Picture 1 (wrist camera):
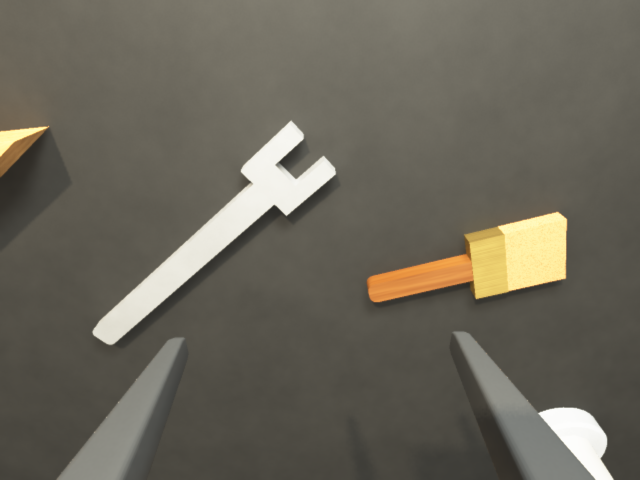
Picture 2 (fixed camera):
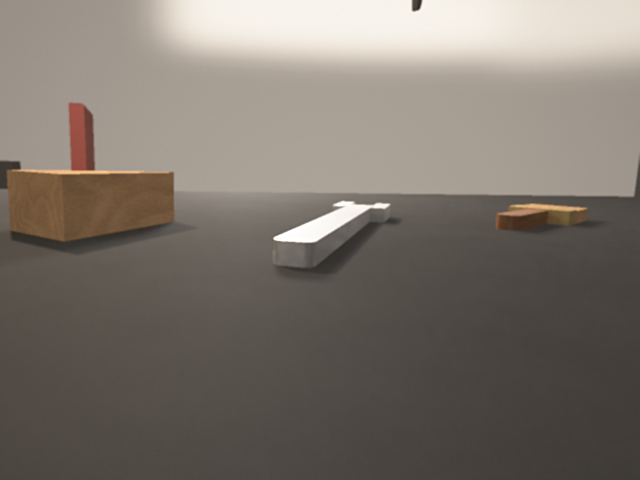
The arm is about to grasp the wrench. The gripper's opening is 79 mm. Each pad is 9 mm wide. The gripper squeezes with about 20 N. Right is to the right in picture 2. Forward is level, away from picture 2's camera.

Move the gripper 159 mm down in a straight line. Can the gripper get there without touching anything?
Yes
